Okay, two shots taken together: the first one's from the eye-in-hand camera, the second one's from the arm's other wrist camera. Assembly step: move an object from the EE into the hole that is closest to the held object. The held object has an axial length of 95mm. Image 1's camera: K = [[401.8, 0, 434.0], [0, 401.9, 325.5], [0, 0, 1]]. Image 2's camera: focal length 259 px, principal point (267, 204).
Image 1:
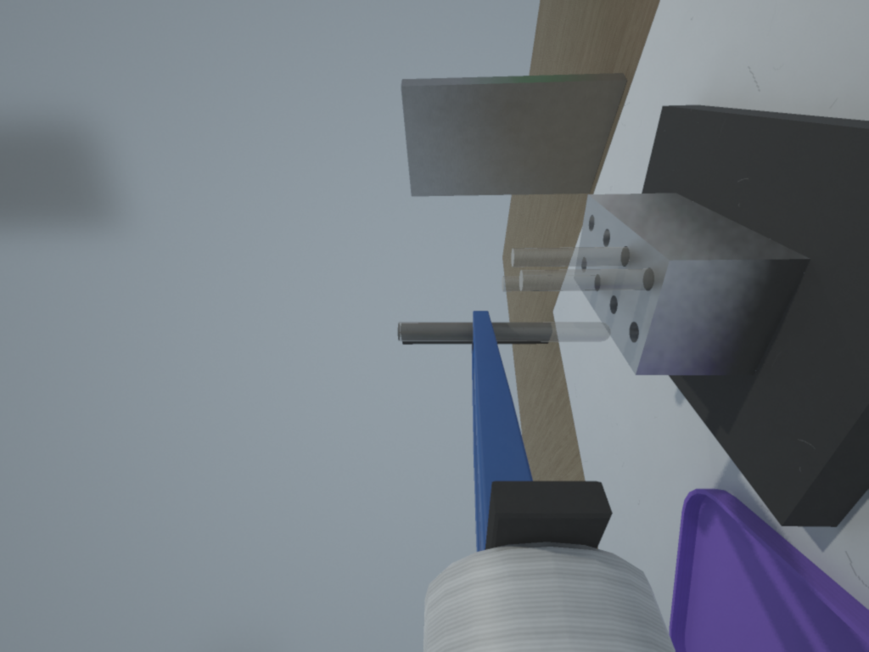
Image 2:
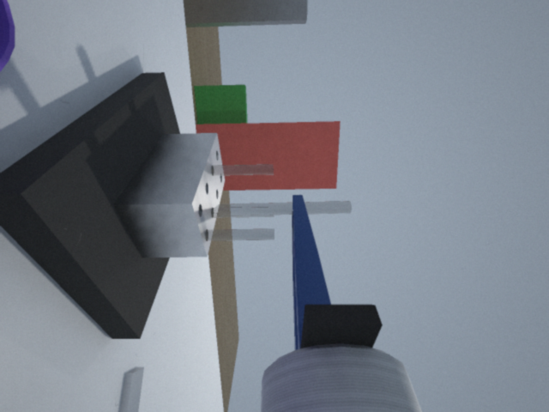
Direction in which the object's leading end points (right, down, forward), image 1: [1.00, 0.00, -0.05]
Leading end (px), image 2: (215, 210)
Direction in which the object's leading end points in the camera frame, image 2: [-1.00, 0.02, 0.01]
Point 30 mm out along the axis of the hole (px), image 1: (566, 332)
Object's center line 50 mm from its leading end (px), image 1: (497, 331)
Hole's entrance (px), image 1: (633, 332)
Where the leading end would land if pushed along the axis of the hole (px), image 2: (200, 210)
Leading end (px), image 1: (609, 331)

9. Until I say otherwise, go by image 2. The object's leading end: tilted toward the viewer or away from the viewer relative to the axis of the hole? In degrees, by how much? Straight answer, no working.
0°
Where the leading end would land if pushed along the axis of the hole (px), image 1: (633, 331)
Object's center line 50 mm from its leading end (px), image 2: (285, 208)
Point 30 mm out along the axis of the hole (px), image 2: (242, 209)
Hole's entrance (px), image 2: (200, 210)
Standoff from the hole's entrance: 10.5 mm

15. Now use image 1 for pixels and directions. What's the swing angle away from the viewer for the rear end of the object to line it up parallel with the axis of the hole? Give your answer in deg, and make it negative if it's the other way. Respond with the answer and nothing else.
-1

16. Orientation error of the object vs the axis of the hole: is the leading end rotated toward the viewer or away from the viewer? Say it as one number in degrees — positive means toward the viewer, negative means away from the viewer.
1
